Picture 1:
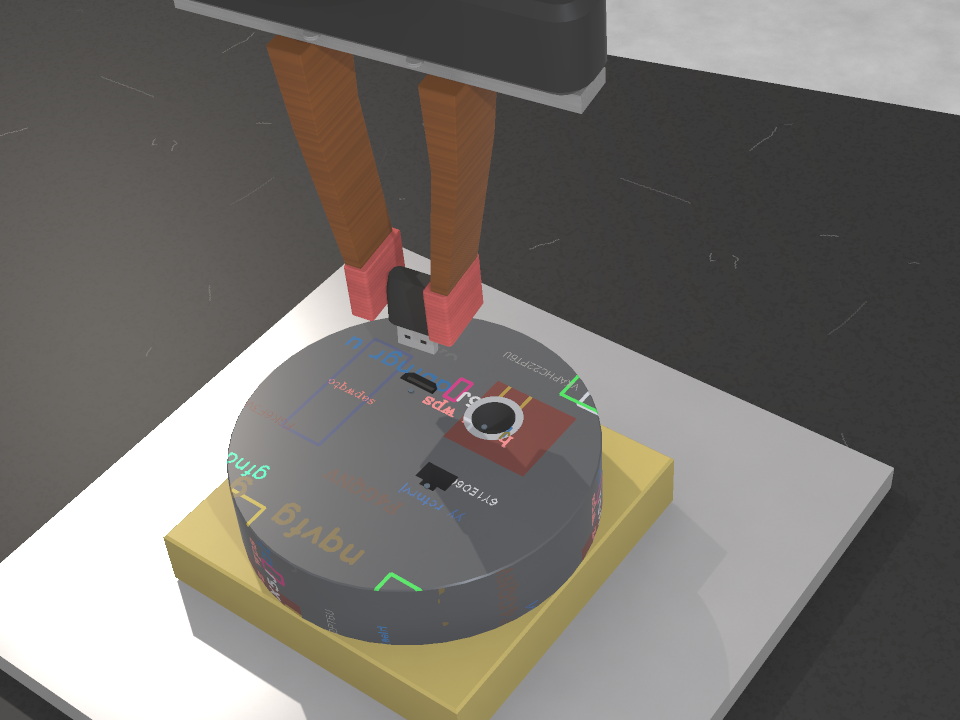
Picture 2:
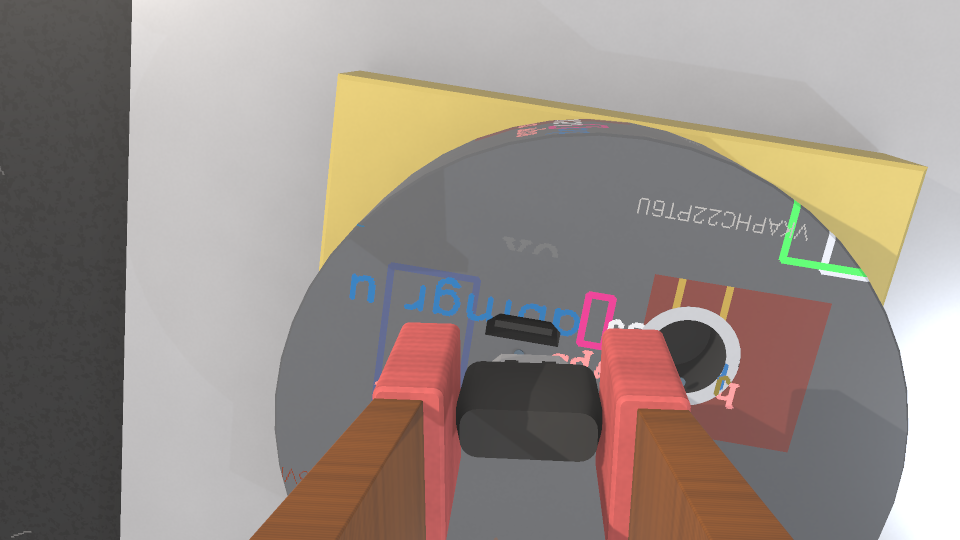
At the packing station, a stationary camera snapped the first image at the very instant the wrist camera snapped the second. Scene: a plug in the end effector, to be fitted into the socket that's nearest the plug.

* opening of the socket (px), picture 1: [420, 381]
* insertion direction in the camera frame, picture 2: [0.08, -0.28, 0.96]
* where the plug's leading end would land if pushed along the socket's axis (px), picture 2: [531, 329]
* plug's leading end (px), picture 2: [530, 366]
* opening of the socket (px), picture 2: [523, 329]
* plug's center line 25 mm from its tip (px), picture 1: [415, 287]
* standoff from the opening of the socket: 18 mm
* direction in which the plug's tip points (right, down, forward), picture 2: [0.09, -0.20, 0.98]
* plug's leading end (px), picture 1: [419, 345]
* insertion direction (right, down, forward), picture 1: [0.06, 0.71, 0.70]

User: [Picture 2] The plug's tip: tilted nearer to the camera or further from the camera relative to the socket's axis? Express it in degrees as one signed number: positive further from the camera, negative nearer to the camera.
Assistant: 5

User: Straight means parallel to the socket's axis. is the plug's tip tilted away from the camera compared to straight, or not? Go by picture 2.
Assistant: yes
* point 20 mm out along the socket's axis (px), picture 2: [521, 370]

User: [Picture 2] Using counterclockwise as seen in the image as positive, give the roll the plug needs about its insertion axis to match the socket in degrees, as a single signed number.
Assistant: -8
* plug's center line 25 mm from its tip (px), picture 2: [528, 424]
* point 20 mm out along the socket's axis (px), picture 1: [415, 340]
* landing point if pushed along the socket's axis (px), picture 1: [423, 383]

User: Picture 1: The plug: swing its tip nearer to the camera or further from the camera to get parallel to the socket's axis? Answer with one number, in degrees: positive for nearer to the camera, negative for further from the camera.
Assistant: -4

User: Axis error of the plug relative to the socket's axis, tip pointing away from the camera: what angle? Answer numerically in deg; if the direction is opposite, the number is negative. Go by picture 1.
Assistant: -4

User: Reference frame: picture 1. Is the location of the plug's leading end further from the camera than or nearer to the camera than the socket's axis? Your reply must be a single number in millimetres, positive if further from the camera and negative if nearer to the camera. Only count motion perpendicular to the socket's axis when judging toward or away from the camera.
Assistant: -1

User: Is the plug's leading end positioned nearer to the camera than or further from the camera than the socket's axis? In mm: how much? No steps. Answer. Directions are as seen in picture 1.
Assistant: nearer, 1 mm
